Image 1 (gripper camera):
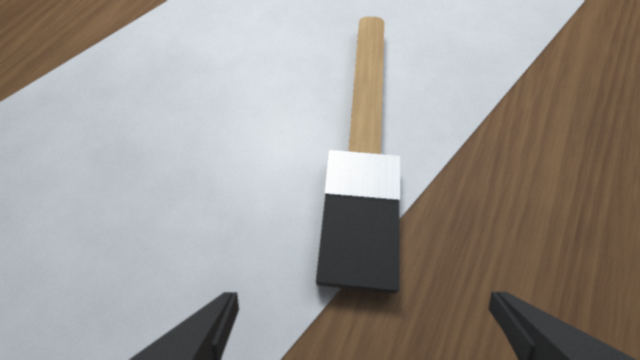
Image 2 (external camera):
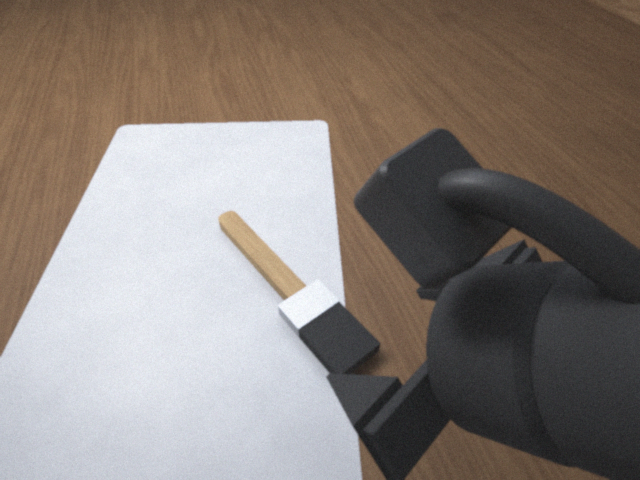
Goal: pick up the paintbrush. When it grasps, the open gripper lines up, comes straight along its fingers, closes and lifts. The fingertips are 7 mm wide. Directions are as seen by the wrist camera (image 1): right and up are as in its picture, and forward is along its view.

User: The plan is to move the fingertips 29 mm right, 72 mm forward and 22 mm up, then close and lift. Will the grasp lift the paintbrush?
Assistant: No.
